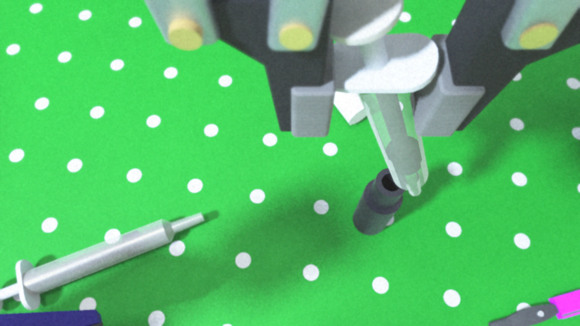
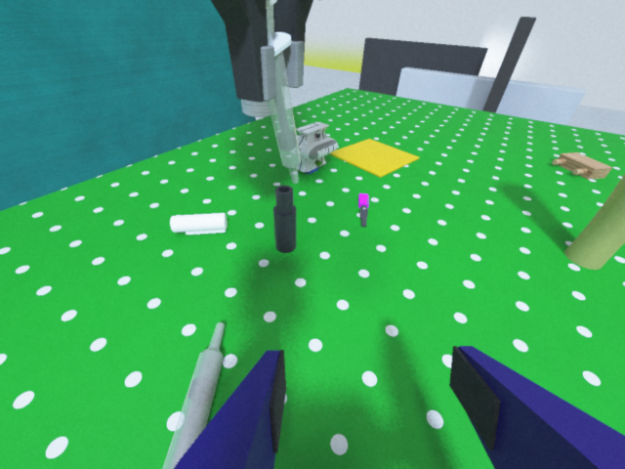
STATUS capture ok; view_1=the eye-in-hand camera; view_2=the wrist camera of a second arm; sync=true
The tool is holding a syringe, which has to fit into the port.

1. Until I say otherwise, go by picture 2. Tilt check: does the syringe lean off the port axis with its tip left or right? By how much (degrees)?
right, 8°
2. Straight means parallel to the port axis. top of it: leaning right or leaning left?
left
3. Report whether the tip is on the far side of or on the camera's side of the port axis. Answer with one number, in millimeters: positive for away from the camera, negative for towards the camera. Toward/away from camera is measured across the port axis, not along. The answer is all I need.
4.1
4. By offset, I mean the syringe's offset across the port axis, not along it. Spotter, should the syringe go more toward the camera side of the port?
Yes
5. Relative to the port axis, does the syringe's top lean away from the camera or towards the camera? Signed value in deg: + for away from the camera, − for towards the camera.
-18
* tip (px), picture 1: (414, 190)
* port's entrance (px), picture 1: (391, 182)
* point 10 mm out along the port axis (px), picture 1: (397, 171)
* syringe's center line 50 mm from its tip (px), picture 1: (395, 125)
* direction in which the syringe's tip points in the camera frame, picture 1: [0.35, 0.37, 0.86]
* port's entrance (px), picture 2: (284, 189)
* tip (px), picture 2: (295, 181)
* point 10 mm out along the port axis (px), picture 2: (283, 174)
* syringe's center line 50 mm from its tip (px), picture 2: (280, 107)
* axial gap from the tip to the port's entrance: 3.6 mm
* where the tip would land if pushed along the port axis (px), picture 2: (295, 186)
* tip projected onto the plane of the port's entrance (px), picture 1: (412, 194)
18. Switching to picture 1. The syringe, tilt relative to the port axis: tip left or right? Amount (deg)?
right, 20°
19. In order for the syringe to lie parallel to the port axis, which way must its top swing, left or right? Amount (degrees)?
right, 20°
